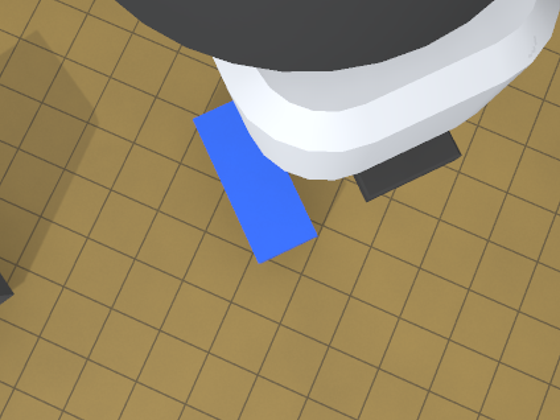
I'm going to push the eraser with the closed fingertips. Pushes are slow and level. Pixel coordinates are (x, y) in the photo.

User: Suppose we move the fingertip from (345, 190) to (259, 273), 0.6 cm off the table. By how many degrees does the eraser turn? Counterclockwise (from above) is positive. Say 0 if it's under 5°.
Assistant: -37
